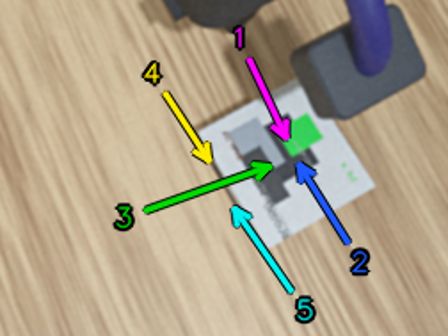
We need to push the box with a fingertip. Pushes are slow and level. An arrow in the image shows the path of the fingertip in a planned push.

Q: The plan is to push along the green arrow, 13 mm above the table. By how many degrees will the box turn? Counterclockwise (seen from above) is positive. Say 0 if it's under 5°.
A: 0
